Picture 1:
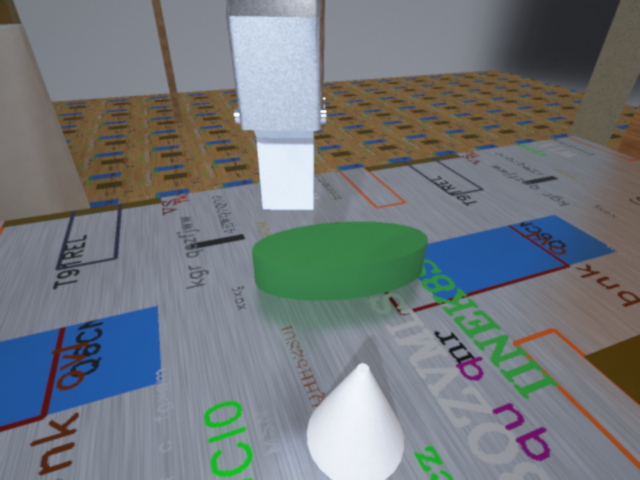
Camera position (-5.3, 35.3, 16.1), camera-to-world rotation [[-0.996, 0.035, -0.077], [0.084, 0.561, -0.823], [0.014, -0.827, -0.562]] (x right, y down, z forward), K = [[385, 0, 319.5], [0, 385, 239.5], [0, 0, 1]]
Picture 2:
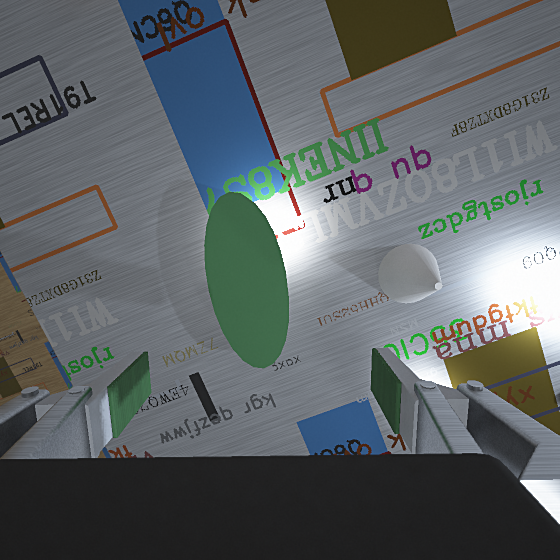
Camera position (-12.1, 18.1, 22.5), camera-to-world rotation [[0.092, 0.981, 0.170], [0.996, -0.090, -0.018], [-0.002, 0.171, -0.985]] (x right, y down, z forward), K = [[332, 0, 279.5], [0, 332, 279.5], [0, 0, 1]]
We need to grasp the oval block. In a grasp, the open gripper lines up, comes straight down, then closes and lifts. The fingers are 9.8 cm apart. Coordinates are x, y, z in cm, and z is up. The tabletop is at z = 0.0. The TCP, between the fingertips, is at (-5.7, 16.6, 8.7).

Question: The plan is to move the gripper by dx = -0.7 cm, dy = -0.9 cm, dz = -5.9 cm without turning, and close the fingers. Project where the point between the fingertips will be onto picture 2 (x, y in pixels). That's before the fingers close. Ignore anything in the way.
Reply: (250, 318)

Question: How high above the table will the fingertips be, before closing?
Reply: 2.8 cm

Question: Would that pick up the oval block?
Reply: No

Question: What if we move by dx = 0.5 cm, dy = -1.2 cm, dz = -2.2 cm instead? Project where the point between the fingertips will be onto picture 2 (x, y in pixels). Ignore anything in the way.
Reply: (240, 362)

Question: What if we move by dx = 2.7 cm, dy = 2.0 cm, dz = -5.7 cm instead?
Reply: (301, 368)
